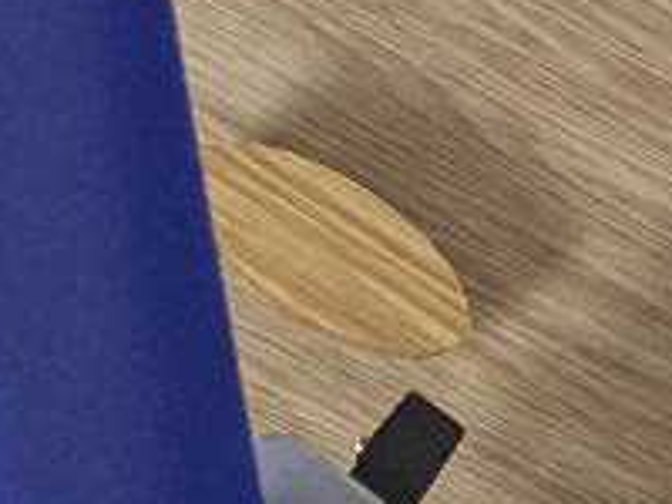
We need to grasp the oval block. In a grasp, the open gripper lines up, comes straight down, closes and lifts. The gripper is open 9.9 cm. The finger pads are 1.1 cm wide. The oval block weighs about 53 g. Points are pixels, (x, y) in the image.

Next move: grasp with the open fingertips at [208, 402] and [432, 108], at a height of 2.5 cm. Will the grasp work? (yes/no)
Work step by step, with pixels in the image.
Way in: clear.
The fingers overlap it by 1.2 cm from their tips.
Width at the pads: 3.5 cm
Once gripped, the pads press on it head-on.
Weight: about 53 g
Center of mass: [325, 253], 0.1 cm horizontally from the middle of where it's gripped
The pads can hold that.
Answer: yes
